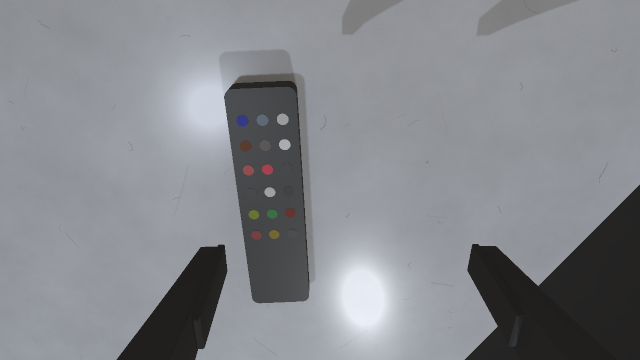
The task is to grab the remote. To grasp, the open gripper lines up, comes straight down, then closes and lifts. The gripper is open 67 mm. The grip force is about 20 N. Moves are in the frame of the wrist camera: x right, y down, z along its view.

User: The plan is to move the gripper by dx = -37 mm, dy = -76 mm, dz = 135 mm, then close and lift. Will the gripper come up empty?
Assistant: No.

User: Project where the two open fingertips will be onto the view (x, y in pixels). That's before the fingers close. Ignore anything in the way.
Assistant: (215, 88) and (327, 88)
